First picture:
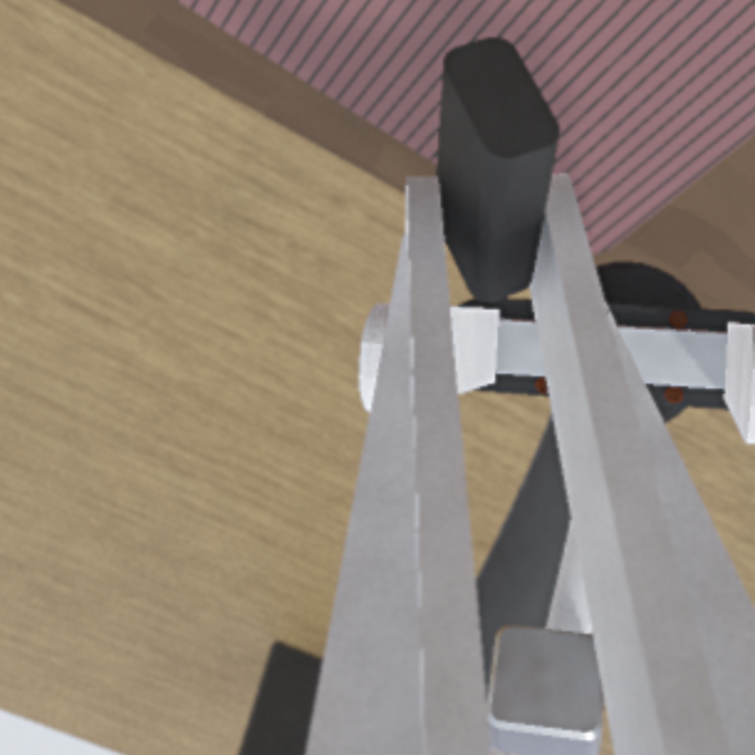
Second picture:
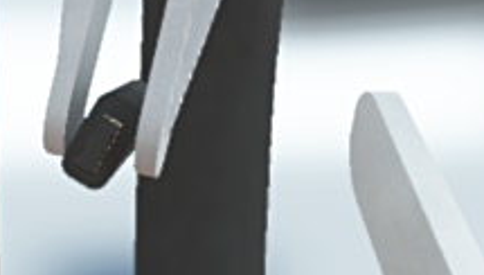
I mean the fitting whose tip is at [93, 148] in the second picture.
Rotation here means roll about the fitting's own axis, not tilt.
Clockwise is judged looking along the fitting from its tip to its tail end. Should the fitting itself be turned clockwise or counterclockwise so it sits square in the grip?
counterclockwise
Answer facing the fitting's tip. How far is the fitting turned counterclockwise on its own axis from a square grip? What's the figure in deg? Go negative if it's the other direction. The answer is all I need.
-20
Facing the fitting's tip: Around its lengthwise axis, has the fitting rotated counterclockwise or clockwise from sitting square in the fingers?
clockwise
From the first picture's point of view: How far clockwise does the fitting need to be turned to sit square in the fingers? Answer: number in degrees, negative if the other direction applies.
20
